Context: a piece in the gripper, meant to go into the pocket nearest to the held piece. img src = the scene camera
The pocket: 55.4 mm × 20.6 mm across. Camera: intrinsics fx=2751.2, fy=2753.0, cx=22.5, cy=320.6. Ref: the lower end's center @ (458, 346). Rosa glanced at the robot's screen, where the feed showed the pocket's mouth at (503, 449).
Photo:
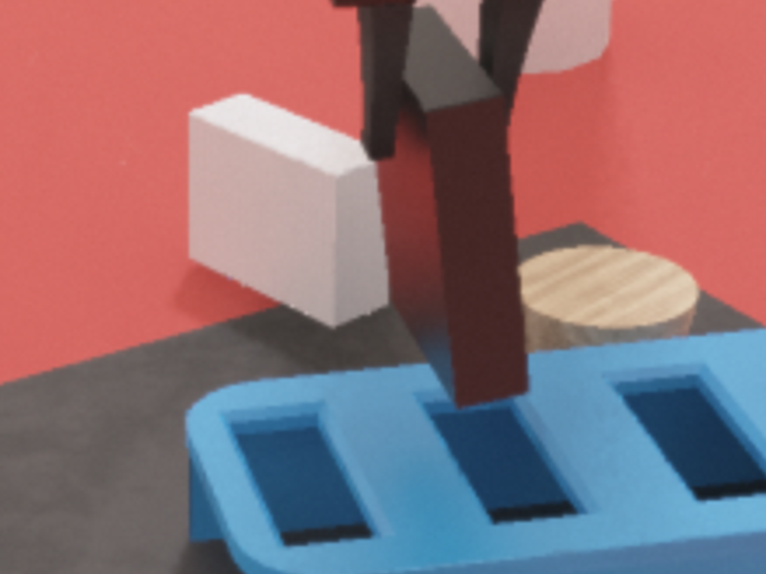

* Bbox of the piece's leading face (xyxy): [390, 286, 530, 410]
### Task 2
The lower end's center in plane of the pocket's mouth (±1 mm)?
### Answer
No
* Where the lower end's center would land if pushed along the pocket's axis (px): (454, 432)
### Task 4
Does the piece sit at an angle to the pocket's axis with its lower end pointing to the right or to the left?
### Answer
Right
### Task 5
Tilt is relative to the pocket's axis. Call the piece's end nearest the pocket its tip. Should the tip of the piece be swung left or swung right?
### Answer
It should be swung left.
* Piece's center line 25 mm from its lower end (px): (448, 244)
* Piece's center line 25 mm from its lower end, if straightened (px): (462, 241)
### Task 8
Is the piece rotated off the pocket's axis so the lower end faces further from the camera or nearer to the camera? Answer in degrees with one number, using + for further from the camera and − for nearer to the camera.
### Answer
3.0
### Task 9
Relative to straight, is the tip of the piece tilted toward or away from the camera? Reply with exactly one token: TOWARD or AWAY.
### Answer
AWAY
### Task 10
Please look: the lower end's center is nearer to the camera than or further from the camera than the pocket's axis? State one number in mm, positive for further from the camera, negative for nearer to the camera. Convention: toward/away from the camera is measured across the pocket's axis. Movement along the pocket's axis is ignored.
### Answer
6.4
